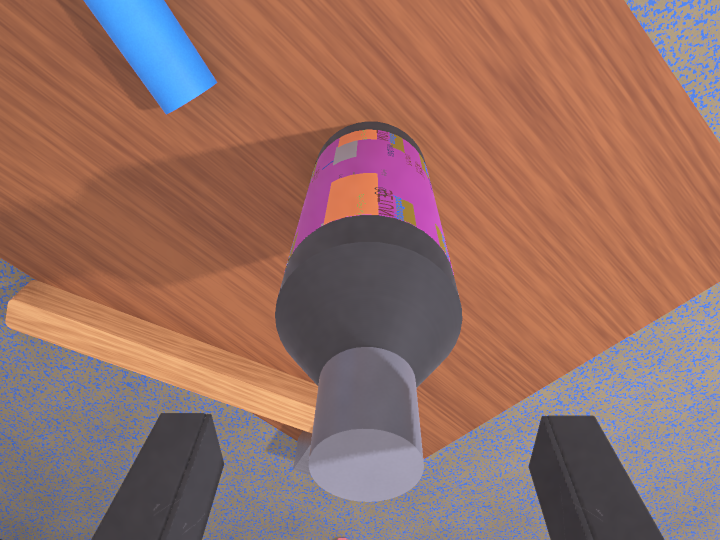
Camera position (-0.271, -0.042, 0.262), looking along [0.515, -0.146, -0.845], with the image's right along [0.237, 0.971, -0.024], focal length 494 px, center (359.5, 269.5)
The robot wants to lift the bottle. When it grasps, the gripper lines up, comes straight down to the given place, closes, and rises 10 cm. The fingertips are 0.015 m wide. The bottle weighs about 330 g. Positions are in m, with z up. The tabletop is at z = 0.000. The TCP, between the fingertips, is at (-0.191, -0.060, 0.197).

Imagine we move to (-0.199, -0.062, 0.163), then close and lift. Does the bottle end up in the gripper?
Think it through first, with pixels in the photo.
Open fingertips: (234, 310) and (488, 310)
Their height above the table: 0.163 m
Way in: clear.
Between the pads: nothing. They close 0.009 m to the side of it.
Answer: No

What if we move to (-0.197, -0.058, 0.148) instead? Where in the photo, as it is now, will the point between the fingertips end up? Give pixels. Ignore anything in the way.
(375, 278)

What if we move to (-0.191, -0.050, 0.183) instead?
(418, 383)

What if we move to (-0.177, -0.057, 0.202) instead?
(406, 503)
